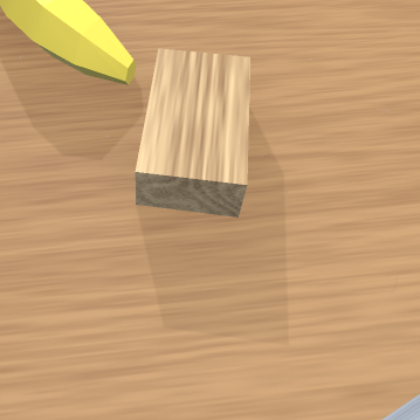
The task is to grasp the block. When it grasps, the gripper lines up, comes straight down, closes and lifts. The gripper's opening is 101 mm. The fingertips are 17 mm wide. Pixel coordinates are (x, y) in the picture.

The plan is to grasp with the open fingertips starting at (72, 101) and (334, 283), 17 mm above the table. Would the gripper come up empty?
Yes.
